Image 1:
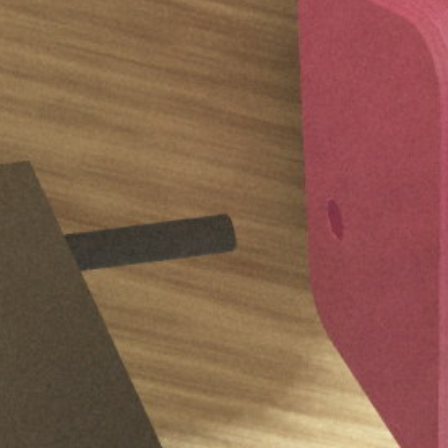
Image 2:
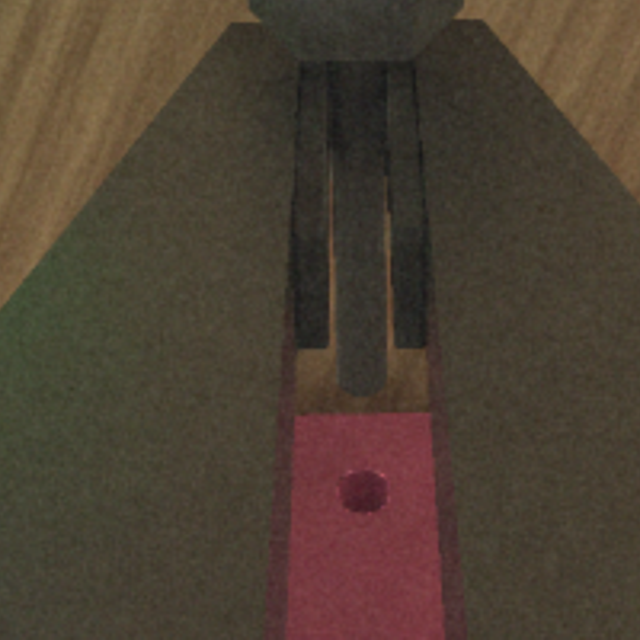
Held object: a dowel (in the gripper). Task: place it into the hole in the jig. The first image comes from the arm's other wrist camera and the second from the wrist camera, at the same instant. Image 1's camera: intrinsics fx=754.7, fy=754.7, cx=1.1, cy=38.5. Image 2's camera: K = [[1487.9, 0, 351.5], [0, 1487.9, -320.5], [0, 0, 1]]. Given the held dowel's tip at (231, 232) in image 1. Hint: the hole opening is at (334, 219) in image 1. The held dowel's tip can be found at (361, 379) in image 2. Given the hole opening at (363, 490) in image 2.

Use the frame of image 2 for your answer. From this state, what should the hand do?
It's lined up and straight, so push it straight in.
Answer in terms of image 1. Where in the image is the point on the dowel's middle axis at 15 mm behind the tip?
(108, 248)
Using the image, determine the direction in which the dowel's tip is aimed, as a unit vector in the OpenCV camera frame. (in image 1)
[0.99, -0.14, -0.04]
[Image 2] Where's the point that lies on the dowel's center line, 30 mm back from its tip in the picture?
(357, 85)
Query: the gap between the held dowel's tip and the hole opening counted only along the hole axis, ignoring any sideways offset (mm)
12.5 mm
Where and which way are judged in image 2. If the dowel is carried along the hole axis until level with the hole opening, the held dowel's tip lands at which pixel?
(363, 489)
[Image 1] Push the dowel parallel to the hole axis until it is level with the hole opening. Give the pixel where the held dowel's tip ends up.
(334, 219)
